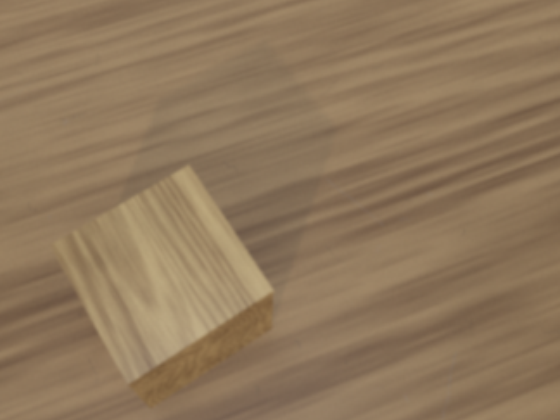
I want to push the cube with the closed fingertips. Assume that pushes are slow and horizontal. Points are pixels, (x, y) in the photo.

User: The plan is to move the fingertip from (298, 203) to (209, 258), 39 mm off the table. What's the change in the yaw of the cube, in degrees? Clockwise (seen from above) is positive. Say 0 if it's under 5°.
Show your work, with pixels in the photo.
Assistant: In the photo, it goes mostly left.
The center of mass is at (169, 290). Projected to the push's height, it's at (166, 283).
The push's line passes through the center of mass.
Pushing left, through the center of mass, slides it with almost no turn.
Answer: 0
